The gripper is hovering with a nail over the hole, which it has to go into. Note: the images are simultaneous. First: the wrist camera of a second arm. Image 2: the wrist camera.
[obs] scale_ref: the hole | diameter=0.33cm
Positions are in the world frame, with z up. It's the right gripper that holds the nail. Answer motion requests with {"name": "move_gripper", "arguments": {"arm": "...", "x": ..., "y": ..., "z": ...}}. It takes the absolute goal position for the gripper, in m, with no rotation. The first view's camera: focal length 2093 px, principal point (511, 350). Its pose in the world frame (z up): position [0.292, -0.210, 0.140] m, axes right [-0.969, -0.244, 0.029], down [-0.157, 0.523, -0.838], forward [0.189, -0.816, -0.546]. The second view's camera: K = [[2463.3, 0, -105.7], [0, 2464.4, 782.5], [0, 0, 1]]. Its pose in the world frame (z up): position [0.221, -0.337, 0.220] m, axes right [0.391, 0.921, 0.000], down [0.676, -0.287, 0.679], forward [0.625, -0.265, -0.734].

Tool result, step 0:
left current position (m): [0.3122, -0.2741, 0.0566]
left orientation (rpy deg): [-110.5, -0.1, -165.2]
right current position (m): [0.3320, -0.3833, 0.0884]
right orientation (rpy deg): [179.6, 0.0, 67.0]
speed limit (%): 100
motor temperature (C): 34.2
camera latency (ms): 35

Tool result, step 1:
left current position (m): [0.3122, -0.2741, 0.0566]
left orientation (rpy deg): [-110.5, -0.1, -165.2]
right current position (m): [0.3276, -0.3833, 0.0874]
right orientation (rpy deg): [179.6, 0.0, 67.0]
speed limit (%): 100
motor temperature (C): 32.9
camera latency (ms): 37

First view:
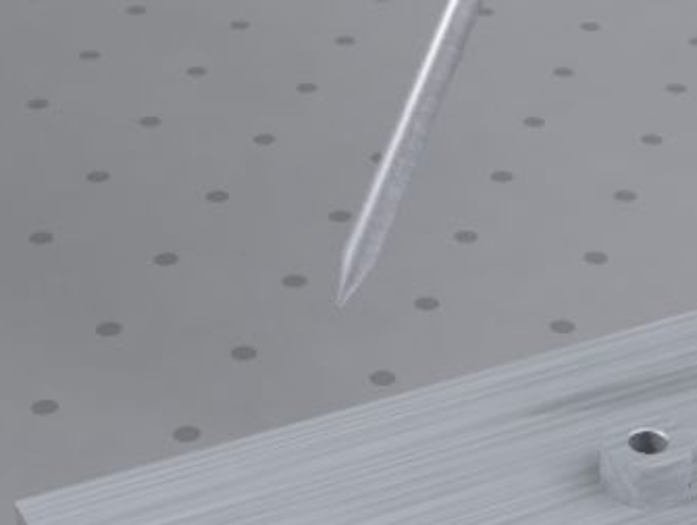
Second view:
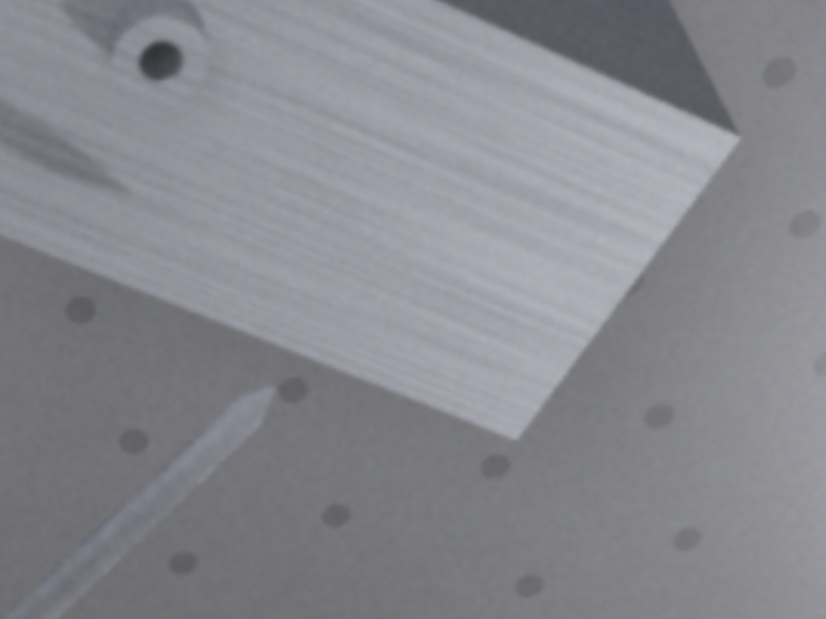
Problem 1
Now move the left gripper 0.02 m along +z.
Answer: {"name": "move_gripper", "arguments": {"arm": "left", "x": 0.3122, "y": -0.2741, "z": 0.0766}}
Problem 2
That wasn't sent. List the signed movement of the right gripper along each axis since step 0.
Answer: [-0.0044, 0.0000, -0.0010]
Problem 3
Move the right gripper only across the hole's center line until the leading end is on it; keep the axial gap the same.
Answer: {"name": "move_gripper", "arguments": {"arm": "right", "x": 0.3002, "y": -0.3832, "z": 0.0874}}
